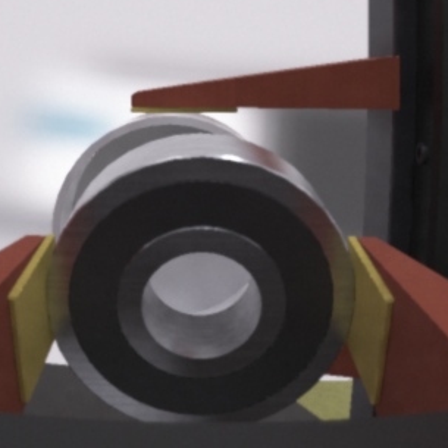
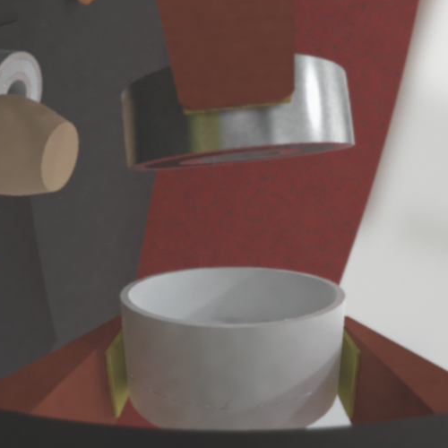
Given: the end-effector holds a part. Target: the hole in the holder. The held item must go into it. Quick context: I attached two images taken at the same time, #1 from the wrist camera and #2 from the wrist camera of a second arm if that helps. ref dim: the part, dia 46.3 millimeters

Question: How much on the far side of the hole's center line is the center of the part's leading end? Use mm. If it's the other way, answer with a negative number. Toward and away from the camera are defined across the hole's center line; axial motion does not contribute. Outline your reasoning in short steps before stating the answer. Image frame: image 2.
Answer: Image 2: leading end at (241,156), hole at (232,289)
Image 1: leading end at (199,268), hole at (170,235)
Let g be the gap along the axis, d the offset away from image 2's camera, and s the offset to the right in image 2
s ≈ 1.7 mm
In image 2 it looks 26.9 mm out along the axis: 0.97 g + 0.25 d = 26.9
In image 1 it looks 5.7 mm across the axis (right is positive): -0.99 d - 0.12 s = 5.7
Solving: g = 29.3 mm, d = -6.0 mm
Answer: -6.0
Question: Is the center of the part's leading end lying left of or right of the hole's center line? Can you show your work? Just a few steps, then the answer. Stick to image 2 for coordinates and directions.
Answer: Leading end at (241,156), hole at (232,289)
Gap along the axis ≈ 29.4 mm
Pushed straight in, it lands at (240,296)
Its miss has a component of 7.8 px right
Scale that way ≈ 4.54 px/mm
Offset = 7.8 / 4.54 = 1.7 mm
Answer: Right
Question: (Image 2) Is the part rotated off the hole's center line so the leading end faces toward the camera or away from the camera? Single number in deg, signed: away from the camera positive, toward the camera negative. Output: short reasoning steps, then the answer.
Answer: If it were straight, the part would be seen about 94° from end-on
It's seen about 94° from end-on
Its rear end leans 94 - 94 = 0°
Answer: 0
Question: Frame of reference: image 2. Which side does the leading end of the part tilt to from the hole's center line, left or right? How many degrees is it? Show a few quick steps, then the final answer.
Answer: Leading end at (241,156)
10 mm back along its center line: (235,109)
If it were straight, that would be at (241,109)
The difference has a component of 5.2 px left
At about 4.84 px/mm, that's 5.2 / 4.84 = 1.1 mm
Its rear end leans asin(1.1 / 10) = 6° that way, so its leading end points right
Answer: Right, 6°
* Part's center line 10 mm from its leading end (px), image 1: (200,294)
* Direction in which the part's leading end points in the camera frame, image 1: [-0.02, -0.17, 0.99]
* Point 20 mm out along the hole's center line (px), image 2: (232,201)
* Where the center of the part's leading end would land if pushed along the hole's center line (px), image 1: (198,228)
